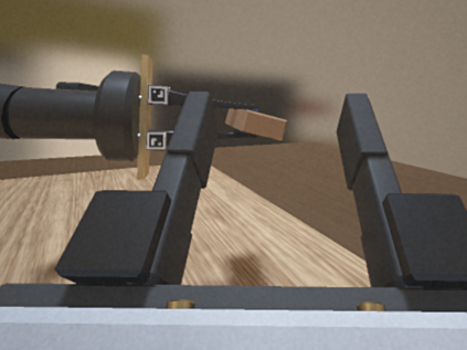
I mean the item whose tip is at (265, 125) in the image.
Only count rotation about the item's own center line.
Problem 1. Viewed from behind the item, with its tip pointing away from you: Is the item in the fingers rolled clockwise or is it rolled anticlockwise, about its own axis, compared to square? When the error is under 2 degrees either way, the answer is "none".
anticlockwise

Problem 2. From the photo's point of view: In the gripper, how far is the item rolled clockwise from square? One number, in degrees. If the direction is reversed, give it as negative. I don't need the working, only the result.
12

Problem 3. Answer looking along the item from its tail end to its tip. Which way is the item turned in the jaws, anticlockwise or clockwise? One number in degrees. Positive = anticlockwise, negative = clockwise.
12
